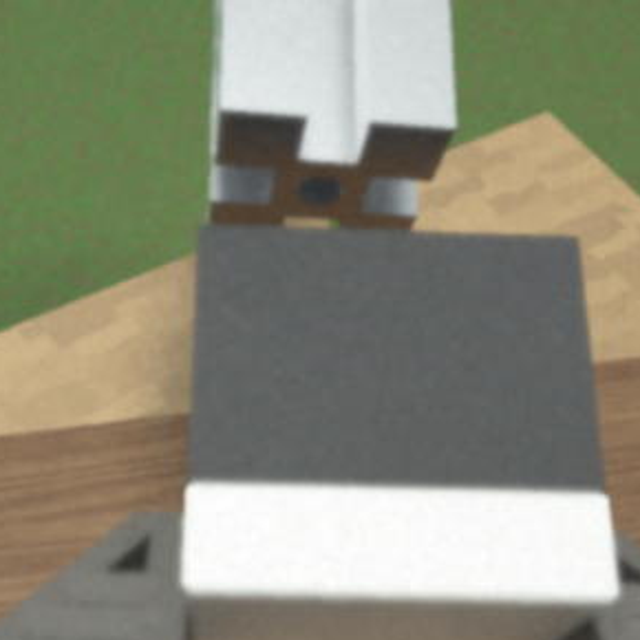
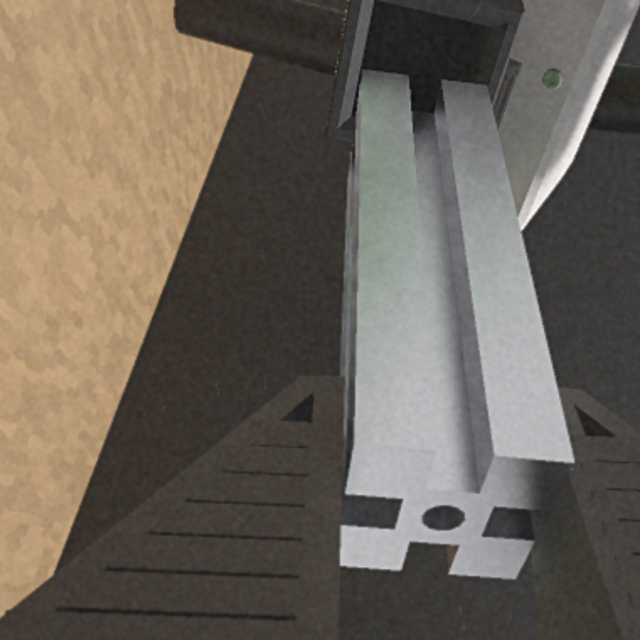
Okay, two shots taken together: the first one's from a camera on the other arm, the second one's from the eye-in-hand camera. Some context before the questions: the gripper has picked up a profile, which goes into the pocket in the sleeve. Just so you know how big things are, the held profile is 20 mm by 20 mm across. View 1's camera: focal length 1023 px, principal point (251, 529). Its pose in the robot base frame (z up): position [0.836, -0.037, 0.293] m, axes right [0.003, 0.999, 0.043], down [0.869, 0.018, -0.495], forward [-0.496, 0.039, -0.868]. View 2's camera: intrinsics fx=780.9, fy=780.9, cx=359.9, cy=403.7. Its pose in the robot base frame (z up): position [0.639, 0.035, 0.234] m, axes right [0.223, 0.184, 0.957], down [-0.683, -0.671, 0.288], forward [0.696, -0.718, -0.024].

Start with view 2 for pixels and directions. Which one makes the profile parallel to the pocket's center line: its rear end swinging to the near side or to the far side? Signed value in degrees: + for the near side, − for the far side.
0.6
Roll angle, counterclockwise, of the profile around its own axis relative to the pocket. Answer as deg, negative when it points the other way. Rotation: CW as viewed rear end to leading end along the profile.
4.2
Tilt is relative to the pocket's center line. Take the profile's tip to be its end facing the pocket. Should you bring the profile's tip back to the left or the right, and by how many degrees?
The right, 2.1°
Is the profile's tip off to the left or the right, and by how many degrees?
The left, 2.1°
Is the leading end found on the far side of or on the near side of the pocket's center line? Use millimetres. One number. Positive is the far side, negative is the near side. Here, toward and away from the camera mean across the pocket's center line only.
3.7
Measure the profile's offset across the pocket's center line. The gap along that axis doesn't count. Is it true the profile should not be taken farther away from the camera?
Yes
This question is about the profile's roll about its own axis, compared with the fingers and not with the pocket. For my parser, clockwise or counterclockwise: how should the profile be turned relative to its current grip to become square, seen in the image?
counterclockwise
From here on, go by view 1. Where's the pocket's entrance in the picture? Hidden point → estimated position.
(363, 326)
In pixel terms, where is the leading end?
(319, 191)
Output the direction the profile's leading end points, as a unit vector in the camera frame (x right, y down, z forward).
[-0.02, 0.95, -0.30]
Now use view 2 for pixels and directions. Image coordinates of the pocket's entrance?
(418, 78)
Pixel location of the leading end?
(413, 136)
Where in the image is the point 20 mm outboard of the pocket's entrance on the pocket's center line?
(419, 131)
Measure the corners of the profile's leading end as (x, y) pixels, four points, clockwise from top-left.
(361, 69), (487, 85), (459, 196), (347, 182)
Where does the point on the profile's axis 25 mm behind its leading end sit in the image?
(420, 220)
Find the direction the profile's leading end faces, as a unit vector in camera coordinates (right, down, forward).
[0.01, -0.72, 0.69]
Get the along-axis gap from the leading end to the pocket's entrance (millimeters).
14.2
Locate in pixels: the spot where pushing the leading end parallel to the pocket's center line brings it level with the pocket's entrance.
(413, 98)
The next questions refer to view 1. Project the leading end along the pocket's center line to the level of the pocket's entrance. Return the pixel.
(320, 324)
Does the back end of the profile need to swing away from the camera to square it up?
Yes
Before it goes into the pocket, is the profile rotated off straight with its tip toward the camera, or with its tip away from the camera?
It's rotated with its tip away from the camera.
